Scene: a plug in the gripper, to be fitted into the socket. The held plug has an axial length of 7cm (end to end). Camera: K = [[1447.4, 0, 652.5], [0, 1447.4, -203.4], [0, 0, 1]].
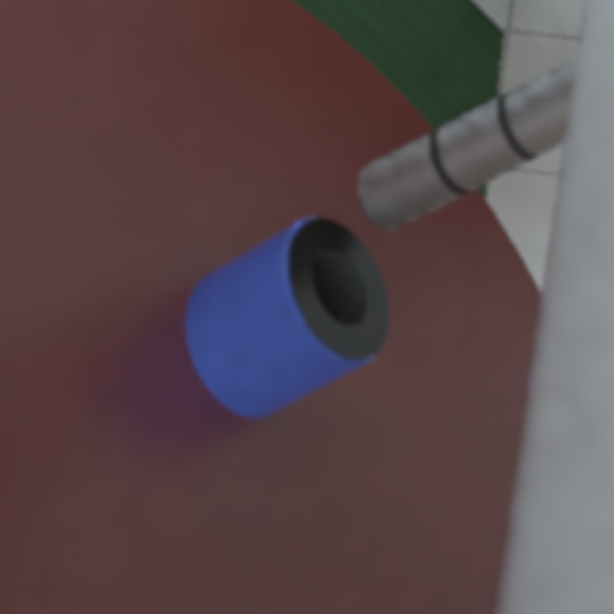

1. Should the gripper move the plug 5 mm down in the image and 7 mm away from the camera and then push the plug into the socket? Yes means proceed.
No. That move goes the wrong way. Swing the plug's back end 2.5° up in the image, pivoting on its tip. Move the plug 5 mm down in the image and 7 mm toward the camera. Then slide it straight in.

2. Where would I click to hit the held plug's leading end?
[372, 201]

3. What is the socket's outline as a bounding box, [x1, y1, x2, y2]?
[311, 249, 366, 327]

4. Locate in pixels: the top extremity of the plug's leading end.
[362, 179]

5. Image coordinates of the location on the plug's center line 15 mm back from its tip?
[504, 134]

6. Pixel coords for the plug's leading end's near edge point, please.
[360, 207]

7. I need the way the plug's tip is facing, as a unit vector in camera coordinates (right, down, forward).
[-0.84, 0.48, 0.27]

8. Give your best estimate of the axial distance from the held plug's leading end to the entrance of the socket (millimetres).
2 mm

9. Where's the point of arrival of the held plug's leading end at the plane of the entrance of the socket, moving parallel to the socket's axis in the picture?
[354, 211]

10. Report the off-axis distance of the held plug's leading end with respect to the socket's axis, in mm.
9 mm
